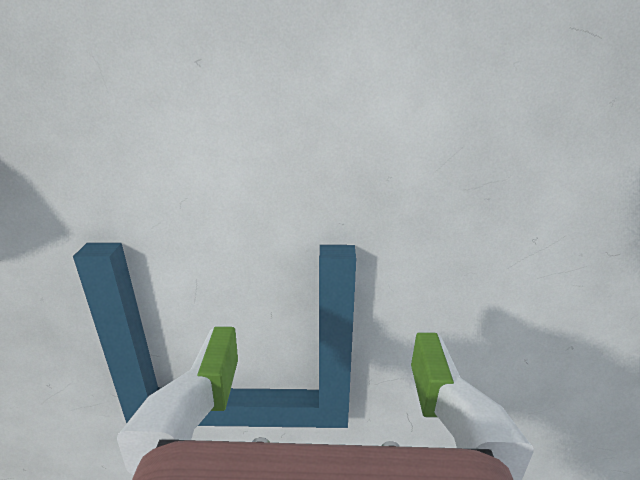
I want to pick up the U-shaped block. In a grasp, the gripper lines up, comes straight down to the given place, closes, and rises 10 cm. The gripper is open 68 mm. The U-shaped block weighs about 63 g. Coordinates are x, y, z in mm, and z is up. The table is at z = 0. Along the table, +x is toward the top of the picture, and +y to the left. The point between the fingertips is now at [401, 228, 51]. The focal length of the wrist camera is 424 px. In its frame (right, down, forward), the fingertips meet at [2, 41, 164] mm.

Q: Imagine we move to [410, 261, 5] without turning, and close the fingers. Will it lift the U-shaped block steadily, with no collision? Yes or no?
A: No

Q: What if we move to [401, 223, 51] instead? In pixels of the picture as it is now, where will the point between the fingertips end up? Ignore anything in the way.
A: [340, 346]

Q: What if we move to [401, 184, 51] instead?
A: [440, 347]

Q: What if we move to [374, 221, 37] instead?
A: [341, 371]

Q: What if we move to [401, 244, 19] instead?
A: [290, 296]
